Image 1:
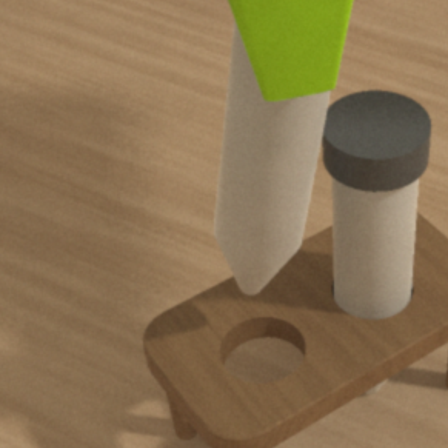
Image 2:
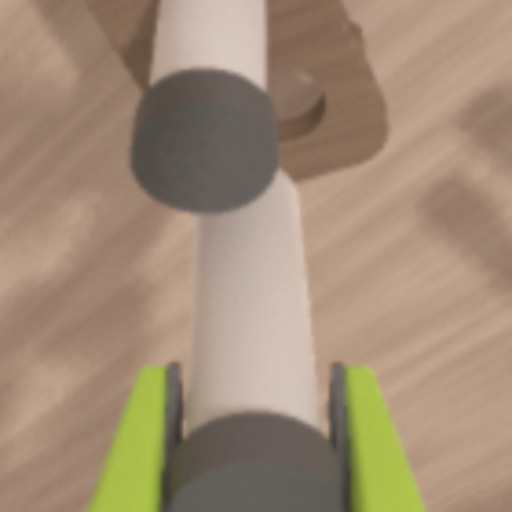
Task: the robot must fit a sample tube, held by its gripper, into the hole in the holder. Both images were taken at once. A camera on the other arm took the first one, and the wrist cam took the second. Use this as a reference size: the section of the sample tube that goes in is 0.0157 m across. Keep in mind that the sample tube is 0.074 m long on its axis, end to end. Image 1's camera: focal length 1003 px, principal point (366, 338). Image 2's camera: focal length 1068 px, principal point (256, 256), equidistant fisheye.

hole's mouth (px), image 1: (262, 349)
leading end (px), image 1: (250, 287)
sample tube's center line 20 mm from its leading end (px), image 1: (261, 207)
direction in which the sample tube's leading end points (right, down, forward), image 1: [-0.18, 0.65, 0.74]
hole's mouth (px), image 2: (277, 105)
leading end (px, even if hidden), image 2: (245, 154)
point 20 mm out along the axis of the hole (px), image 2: (279, 186)
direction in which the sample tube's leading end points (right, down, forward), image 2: [-0.02, -0.60, 0.80]
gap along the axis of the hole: 11.9 mm
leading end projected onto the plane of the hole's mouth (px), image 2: (245, 108)
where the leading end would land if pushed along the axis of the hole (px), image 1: (255, 328)
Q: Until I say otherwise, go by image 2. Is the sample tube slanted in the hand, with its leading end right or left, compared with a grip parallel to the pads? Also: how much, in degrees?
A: left, 1°
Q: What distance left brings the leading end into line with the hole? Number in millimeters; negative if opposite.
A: -5.5
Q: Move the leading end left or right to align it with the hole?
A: right
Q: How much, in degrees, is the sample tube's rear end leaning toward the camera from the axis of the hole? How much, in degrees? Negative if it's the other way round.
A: 10
